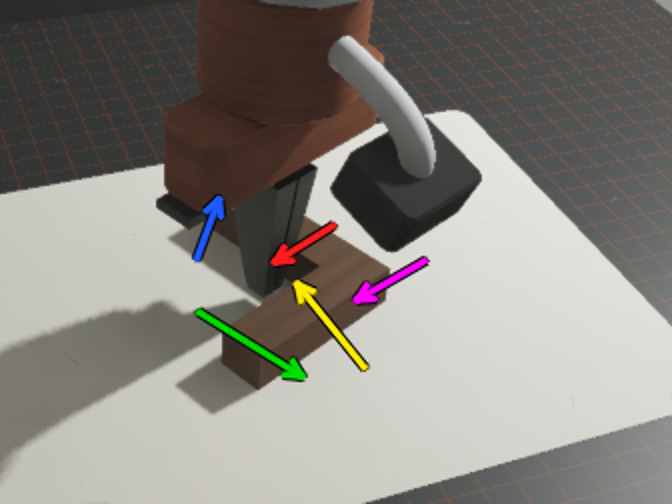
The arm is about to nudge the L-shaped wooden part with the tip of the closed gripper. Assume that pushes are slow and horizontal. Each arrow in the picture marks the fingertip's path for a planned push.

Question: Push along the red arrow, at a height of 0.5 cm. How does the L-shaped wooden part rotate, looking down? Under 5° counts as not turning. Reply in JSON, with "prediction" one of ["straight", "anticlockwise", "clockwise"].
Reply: {"prediction": "anticlockwise"}
